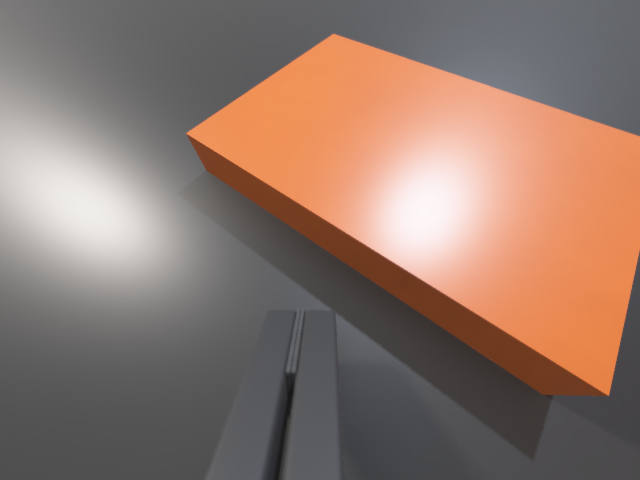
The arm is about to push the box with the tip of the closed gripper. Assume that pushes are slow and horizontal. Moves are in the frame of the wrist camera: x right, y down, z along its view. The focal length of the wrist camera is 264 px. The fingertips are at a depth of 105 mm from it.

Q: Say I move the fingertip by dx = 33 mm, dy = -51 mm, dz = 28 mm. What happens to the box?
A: It slides along with almost no turn.
